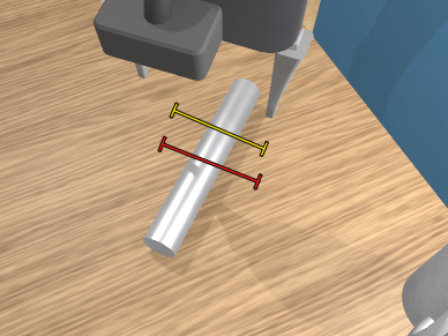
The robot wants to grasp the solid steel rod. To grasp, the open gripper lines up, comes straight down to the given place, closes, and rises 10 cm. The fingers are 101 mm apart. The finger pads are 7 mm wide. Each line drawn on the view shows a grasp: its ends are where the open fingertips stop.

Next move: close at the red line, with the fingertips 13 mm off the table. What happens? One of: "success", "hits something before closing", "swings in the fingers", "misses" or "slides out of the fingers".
success
